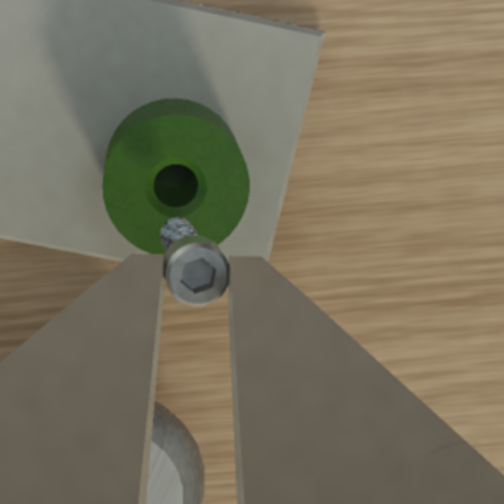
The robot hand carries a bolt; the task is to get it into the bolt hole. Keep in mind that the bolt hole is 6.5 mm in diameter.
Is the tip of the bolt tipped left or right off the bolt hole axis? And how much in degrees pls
Left, 5°
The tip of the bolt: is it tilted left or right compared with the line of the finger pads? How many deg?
Left, 7°
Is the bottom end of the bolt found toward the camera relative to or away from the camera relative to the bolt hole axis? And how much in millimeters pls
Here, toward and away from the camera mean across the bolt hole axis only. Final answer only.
Away, 5 mm
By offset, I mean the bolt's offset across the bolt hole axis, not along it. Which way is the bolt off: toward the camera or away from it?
Away from the camera, 5 mm.
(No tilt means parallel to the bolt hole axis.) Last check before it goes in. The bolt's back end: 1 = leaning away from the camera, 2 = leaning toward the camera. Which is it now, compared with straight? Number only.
2
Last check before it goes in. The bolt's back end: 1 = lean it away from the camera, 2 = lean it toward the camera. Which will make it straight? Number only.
1
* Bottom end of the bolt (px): (177, 234)
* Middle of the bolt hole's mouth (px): (176, 187)
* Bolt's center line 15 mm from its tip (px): (189, 258)
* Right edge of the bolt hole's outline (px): (198, 184)
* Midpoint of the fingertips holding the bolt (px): (196, 275)
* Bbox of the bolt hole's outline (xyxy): [153, 165, 198, 209]
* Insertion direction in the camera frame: [-0.02, -0.27, 0.96]
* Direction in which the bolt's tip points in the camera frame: [-0.08, -0.18, 0.98]
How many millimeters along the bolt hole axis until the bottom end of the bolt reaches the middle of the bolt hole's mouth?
Unclear when looking along the axis: roughly 1 to 17 mm. A look from the side would settle it.
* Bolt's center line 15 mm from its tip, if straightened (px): (181, 268)
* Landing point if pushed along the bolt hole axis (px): (175, 220)
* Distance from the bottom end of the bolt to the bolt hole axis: 5 mm
